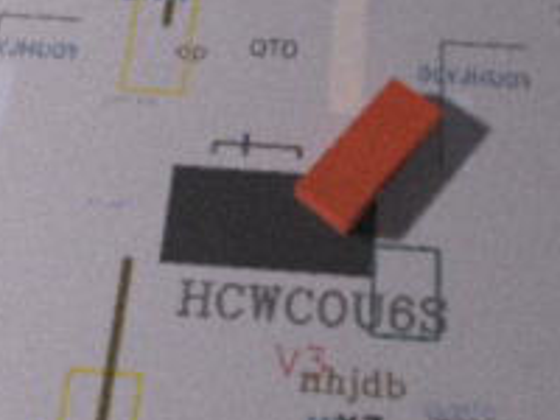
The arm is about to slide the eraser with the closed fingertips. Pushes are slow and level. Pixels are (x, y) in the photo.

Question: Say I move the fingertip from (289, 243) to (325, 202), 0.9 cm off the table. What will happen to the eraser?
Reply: It slides along with almost no turn.
